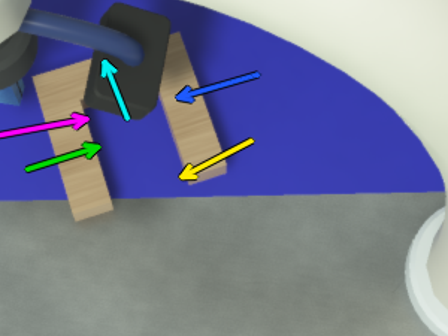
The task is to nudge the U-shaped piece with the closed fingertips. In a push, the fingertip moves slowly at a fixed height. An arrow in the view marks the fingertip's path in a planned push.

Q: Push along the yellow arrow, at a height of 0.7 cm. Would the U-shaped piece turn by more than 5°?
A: Yes
